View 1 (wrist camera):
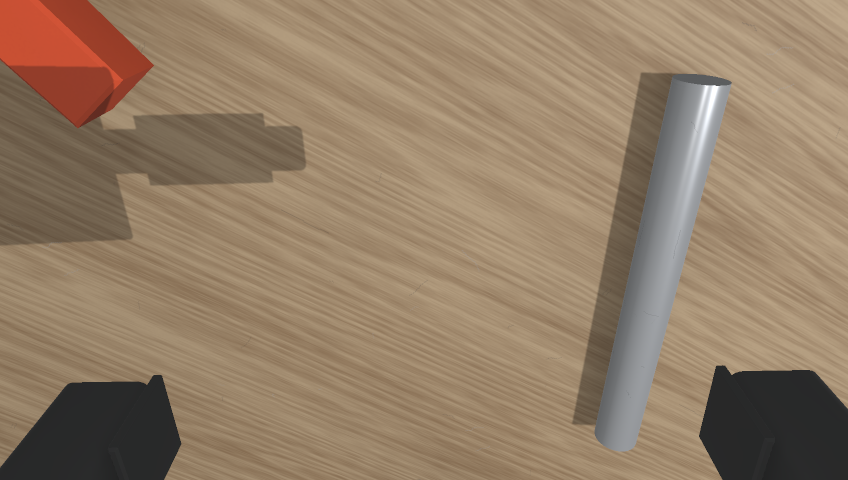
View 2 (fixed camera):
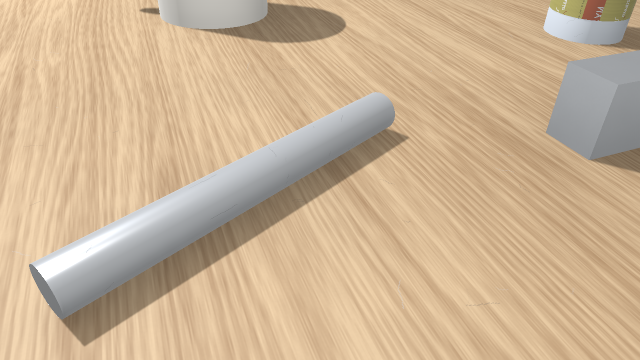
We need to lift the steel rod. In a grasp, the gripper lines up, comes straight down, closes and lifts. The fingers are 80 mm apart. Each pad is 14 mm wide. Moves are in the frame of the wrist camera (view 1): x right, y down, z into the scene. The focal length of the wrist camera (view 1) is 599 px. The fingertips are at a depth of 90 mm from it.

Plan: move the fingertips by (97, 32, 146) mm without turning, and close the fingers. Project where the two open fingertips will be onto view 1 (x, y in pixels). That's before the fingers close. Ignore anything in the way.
(573, 384) and (777, 381)

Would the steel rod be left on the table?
No

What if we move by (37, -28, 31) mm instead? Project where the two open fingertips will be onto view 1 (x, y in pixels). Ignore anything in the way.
(421, 230) and (820, 221)
